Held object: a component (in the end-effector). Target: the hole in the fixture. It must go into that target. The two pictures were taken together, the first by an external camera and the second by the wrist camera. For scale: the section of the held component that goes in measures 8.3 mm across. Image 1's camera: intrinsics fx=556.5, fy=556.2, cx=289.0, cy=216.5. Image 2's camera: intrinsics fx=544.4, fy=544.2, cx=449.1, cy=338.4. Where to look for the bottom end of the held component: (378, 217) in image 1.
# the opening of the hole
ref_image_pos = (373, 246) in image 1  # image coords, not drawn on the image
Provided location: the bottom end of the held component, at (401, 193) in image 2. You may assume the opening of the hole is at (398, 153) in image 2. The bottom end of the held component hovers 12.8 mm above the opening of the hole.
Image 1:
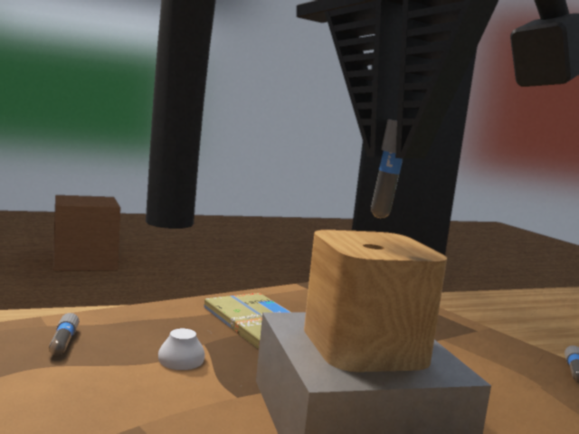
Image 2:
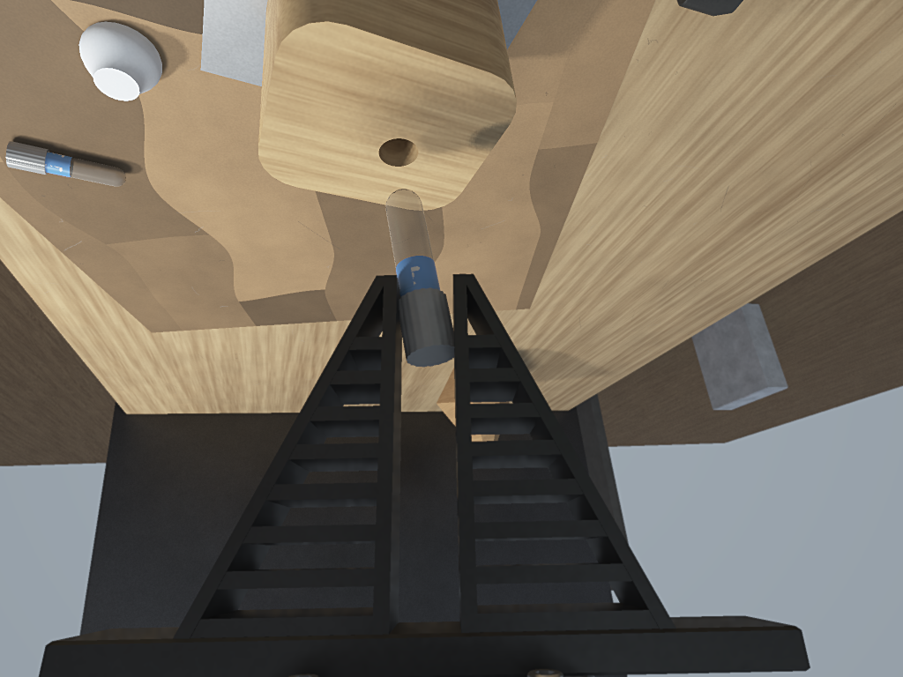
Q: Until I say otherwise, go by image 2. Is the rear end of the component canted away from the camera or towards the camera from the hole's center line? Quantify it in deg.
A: 2 degrees towards

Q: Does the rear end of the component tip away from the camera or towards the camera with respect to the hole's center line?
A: Towards
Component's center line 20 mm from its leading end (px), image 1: (389, 171)
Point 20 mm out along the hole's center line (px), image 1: (379, 200)
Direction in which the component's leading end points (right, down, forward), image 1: [-0.18, 0.96, 0.23]
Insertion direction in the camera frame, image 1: [-0.10, 0.98, 0.18]
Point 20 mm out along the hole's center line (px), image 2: (403, 222)
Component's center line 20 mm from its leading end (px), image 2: (415, 266)
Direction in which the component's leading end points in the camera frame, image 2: [-0.18, -0.89, 0.41]
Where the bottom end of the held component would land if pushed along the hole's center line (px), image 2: (398, 150)
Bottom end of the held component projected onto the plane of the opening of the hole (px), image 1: (375, 246)
